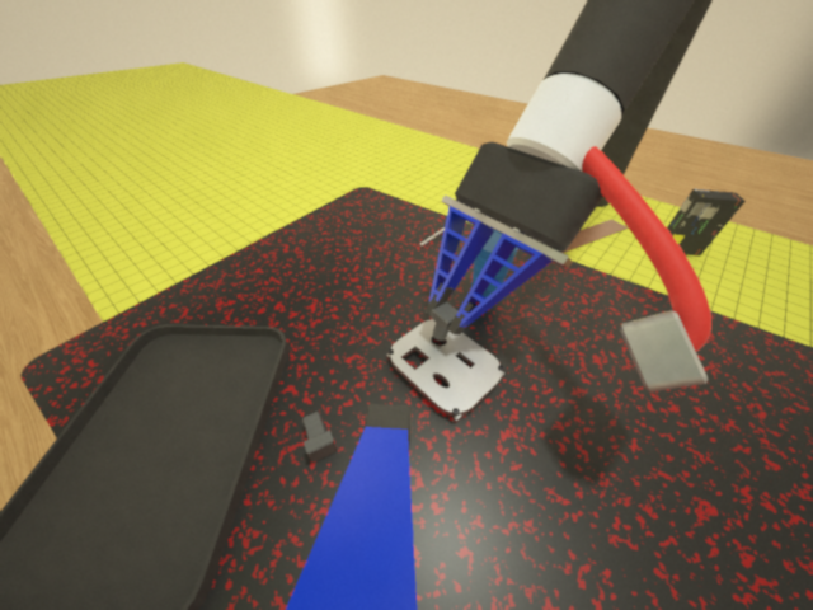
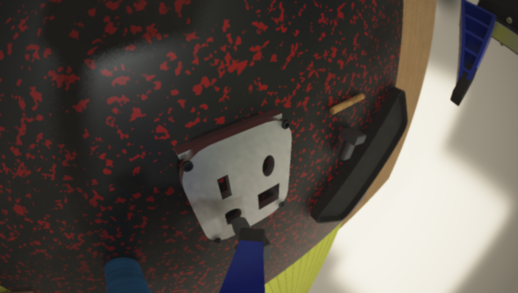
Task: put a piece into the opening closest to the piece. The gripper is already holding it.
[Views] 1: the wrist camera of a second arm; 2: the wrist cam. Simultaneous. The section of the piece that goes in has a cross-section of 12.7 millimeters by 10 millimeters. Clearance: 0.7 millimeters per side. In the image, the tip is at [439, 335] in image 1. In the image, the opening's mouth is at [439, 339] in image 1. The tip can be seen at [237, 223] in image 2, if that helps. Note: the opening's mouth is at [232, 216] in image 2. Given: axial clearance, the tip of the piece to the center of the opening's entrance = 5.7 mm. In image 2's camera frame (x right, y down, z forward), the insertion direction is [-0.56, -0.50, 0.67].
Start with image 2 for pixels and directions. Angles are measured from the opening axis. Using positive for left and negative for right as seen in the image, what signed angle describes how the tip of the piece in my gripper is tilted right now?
-6°

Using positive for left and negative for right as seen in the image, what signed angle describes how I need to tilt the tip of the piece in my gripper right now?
6°

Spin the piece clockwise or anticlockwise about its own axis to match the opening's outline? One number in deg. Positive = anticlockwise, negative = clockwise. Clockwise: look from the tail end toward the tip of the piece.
2

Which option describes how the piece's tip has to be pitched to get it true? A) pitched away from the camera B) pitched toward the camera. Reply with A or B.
B

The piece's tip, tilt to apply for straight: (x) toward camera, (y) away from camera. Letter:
x
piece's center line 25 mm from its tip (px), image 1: [446, 314]
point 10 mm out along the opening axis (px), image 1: [440, 331]
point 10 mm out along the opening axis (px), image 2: [240, 228]
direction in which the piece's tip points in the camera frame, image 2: [-0.45, -0.48, 0.76]
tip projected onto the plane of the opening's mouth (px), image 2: [232, 217]
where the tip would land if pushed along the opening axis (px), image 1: [438, 339]

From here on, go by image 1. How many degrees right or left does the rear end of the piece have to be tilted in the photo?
8° left.

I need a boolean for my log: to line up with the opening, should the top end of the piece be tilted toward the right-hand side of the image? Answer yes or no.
no
